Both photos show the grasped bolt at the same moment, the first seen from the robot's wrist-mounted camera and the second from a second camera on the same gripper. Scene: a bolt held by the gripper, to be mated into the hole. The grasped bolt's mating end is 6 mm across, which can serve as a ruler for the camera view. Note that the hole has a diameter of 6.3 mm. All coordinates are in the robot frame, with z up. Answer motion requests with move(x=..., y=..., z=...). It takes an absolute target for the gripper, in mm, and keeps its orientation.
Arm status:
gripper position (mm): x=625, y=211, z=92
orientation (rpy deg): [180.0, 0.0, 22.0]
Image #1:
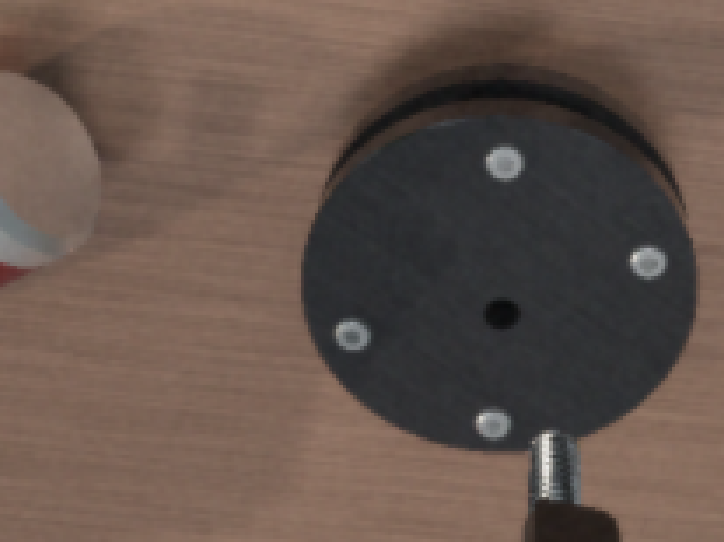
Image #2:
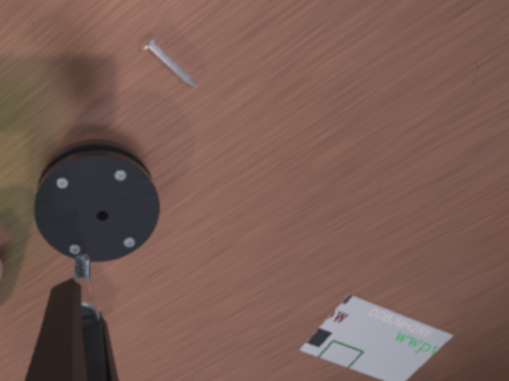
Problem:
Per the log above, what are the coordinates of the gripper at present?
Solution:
x=625, y=211, z=92
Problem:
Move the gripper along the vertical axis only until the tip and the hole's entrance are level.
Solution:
move(x=625, y=211, z=37)
